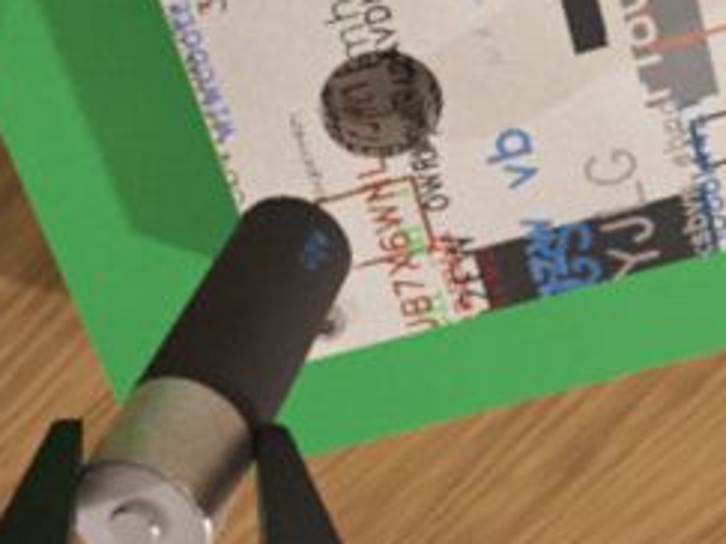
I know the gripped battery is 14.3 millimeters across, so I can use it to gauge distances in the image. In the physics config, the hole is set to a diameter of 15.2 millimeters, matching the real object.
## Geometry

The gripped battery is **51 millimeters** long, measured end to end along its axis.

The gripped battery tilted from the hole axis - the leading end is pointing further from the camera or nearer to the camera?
further

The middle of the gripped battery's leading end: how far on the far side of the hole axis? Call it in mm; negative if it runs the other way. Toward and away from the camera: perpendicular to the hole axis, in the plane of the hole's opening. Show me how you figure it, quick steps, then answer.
Leading end at (294, 246), hole at (380, 105)
Gap along the axis ≈ 14.4 mm
Pushed straight in, it lands at (289, 182)
Its miss has a component of 65.6 px further from the camera
Scale that way ≈ 7.04 px/mm
Offset = 65.6 / 7.04 = 9.3 mm
Final answer: 9.3

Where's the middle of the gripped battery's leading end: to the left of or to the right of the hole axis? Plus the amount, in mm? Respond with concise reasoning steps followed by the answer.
Leading end at (294, 246), hole at (380, 105)
Gap along the axis ≈ 14.4 mm
Pushed straight in, it lands at (289, 182)
Its miss has a component of 100.6 px to the left
Scale that way ≈ 8.13 px/mm
Offset = 100.6 / 8.13 = 12.4 mm
Final answer: 12.4 mm left

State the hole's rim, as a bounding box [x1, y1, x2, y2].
[318, 49, 442, 158]

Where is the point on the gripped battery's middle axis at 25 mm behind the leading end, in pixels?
(224, 369)

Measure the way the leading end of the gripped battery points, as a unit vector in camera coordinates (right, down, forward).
[0.33, -0.41, 0.85]
